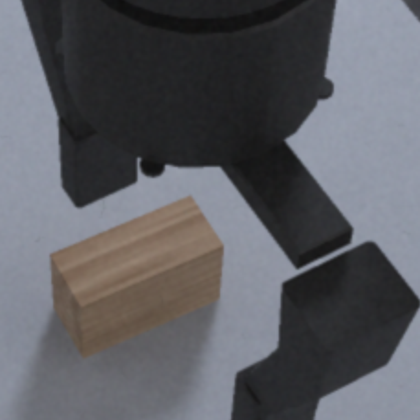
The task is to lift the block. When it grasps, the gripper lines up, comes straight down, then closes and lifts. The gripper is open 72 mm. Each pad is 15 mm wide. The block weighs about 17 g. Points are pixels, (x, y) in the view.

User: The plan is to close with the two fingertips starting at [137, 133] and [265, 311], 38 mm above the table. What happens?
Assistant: The fingers miss it, and close on air.
